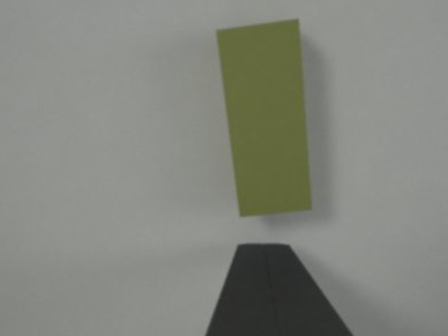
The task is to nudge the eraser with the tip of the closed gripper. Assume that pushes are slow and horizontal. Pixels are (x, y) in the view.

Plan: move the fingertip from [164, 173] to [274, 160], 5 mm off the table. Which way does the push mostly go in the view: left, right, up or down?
right

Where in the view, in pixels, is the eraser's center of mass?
[265, 121]

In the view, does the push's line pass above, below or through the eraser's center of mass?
Below it

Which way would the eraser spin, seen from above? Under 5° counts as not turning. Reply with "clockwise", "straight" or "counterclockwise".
counterclockwise
